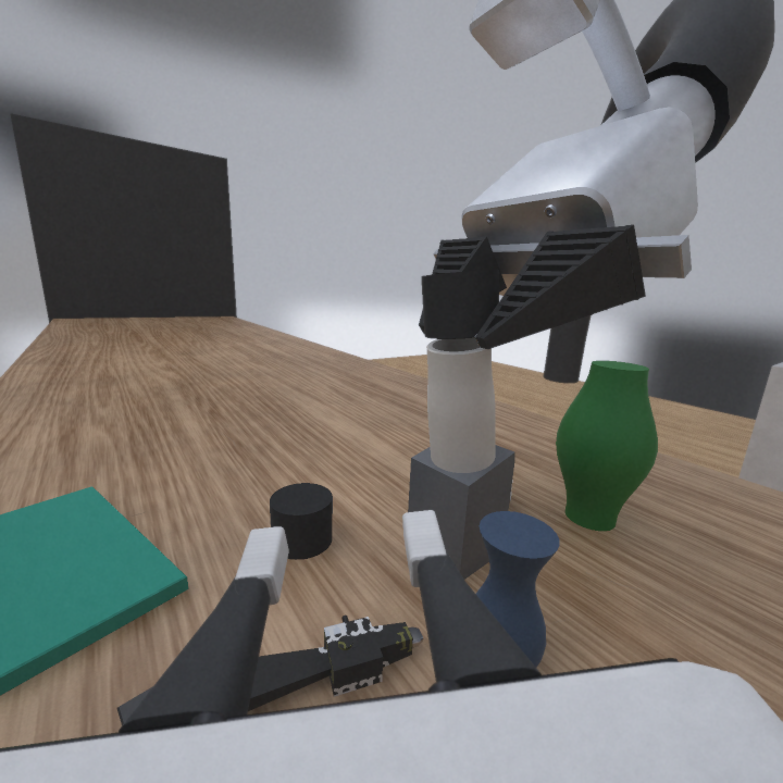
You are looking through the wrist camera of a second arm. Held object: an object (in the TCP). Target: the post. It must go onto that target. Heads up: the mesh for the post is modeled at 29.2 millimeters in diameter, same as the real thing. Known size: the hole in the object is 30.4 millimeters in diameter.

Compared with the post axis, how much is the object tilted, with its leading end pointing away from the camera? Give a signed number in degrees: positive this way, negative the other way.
-8
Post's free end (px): [458, 343]
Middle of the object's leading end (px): [461, 334]
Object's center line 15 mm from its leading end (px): [460, 299]
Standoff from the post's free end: 5 mm
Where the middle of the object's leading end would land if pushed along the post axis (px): [461, 344]
